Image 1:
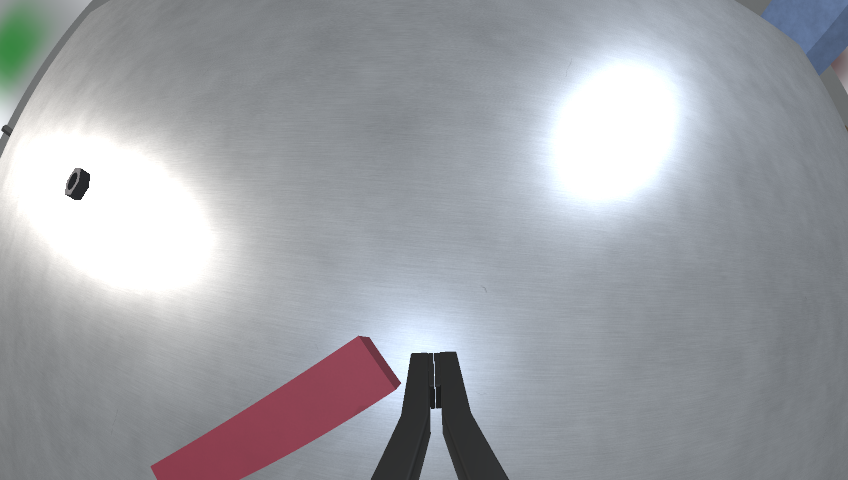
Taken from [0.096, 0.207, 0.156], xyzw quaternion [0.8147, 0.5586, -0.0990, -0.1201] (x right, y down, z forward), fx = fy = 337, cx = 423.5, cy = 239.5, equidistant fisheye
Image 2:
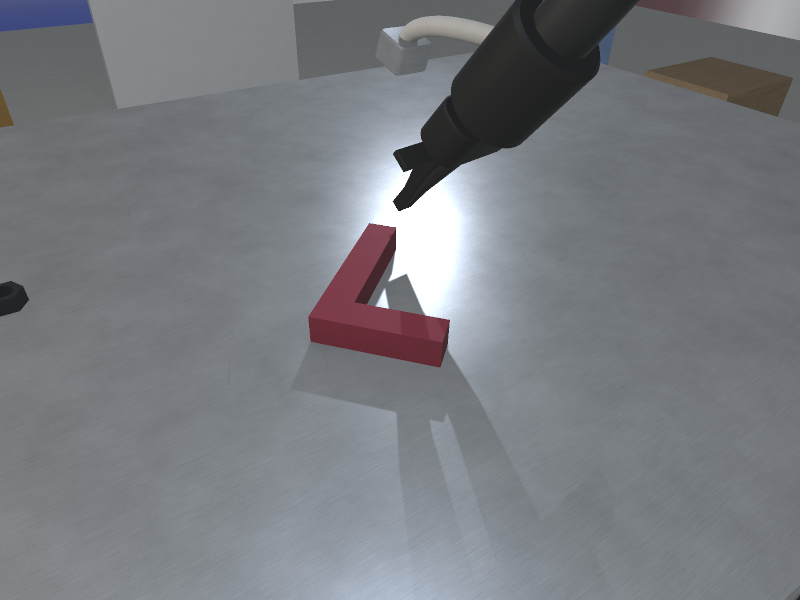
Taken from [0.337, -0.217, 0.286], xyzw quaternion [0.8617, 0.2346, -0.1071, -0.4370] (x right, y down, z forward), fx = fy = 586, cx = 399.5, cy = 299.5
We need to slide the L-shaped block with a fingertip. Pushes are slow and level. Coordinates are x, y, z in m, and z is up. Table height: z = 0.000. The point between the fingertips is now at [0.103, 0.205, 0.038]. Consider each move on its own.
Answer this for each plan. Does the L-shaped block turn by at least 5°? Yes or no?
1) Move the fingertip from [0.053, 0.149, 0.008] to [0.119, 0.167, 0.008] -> Yes
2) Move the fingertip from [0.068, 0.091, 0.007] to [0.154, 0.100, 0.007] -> No
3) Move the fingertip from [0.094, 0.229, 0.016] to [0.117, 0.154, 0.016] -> No
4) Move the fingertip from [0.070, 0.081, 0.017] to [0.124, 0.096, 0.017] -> No
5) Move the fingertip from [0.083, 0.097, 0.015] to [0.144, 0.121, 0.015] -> Yes
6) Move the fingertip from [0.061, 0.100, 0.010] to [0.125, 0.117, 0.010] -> Yes
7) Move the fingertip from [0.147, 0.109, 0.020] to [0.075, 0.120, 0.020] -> Yes
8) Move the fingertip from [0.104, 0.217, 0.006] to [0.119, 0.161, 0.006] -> No
